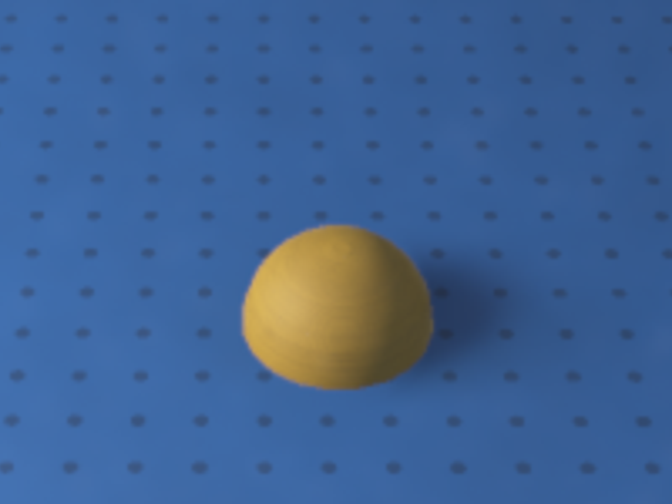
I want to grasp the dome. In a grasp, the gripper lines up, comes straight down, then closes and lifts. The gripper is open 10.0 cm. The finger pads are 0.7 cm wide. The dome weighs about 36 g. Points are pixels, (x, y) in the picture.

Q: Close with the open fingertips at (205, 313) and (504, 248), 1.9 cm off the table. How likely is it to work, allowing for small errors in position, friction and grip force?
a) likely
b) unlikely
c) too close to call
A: c
